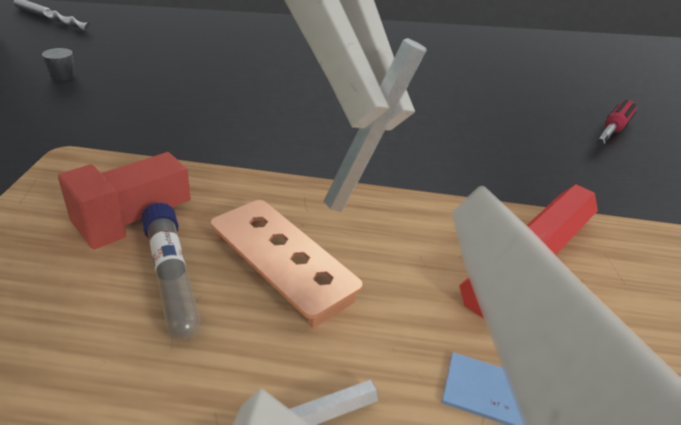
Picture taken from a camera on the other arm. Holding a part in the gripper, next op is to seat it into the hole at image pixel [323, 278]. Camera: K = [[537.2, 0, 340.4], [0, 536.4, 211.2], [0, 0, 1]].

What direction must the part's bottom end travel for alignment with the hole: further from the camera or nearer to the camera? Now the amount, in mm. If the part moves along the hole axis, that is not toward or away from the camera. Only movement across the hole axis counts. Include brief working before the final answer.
Leading end at (333, 205), hole at (323, 278)
Gap along the axis ≈ 44.4 mm
Pushed straight in, it lands at (325, 287)
Its miss has a component of 9.5 px nearer to the camera
Scale that way ≈ 1.63 px/mm
Offset = 9.5 / 1.63 = 5.8 mm
Answer: 5.8 mm further
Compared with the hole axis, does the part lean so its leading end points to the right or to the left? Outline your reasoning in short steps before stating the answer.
Leading end at (333, 205)
50 mm back along its center line: (392, 88)
If it were straight, that would be at (344, 83)
The difference has a component of 49.4 px to the right
At about 3.0 px/mm, that's 49.4 / 3.0 = 16.5 mm
Its top leans asin(16.5 / 50) = 19° that way, so its leading end points to the left
Answer: Left
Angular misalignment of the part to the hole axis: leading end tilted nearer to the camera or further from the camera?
Nearer
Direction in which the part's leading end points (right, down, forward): [-0.41, 0.80, 0.44]
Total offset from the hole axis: 6.0 mm
